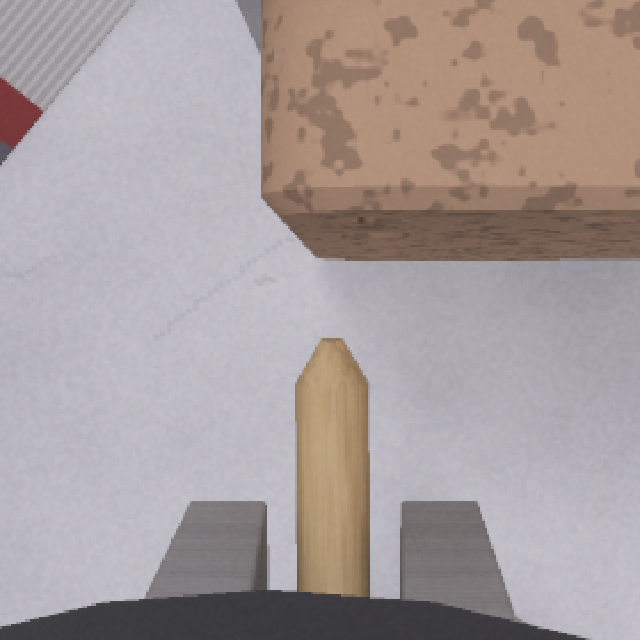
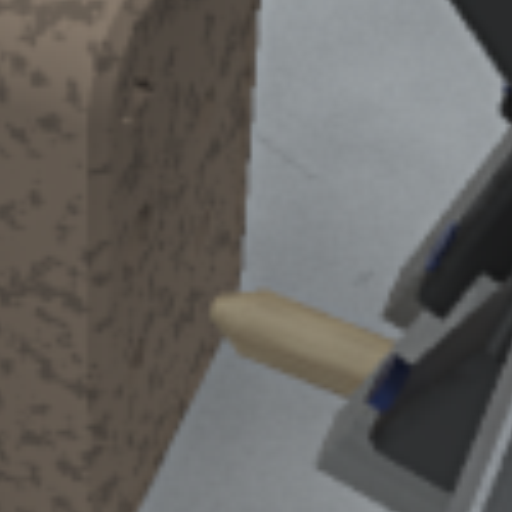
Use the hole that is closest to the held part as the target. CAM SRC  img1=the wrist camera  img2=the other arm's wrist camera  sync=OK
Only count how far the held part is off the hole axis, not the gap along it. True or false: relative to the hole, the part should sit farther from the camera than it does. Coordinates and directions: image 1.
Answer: False

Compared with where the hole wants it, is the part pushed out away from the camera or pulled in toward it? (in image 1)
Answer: Pushed out

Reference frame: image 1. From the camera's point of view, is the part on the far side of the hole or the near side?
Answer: The far side

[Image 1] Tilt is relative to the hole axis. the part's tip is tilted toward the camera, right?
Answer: yes

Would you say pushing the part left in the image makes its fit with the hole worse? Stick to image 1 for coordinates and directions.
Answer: Yes

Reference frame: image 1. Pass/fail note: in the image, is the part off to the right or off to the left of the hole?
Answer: Off to the left

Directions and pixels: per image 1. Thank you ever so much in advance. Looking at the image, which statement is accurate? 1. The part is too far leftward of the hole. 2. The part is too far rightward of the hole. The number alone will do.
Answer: 1
